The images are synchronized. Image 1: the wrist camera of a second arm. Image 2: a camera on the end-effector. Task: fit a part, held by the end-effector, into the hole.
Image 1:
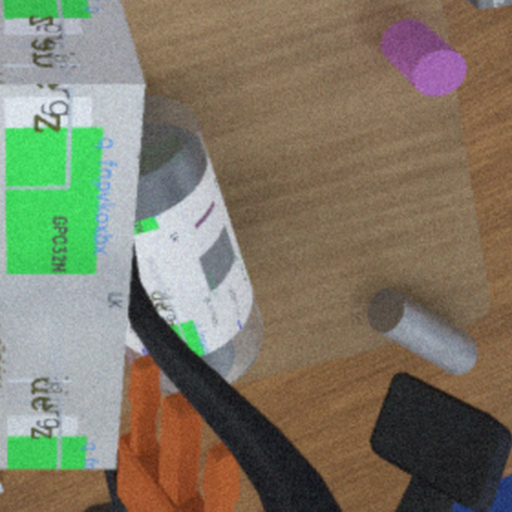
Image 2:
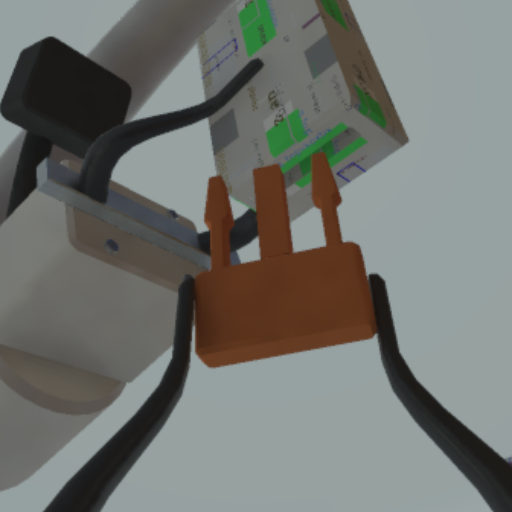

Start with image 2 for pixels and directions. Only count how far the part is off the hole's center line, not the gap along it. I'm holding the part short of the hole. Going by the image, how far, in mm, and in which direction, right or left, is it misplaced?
11.7 mm, left

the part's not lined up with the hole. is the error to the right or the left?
to the left

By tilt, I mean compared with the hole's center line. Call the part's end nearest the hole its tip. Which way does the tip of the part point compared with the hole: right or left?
Right

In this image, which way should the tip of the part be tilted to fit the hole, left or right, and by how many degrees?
Left, 5 degrees

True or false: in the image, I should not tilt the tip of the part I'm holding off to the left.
False

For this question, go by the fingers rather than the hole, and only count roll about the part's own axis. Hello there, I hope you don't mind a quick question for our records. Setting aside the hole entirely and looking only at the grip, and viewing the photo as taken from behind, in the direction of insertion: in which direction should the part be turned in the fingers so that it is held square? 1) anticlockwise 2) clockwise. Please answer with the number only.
2

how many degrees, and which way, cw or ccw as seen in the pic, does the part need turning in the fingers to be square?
14° cw

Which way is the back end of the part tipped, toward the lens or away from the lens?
Away from the lens

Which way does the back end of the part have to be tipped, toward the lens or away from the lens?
Toward the lens

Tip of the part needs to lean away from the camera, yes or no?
Yes

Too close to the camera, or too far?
Too close.

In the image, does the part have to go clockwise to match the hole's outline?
No.

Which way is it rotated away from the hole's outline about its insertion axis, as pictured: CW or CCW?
CW

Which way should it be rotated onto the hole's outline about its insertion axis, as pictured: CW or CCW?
CCW
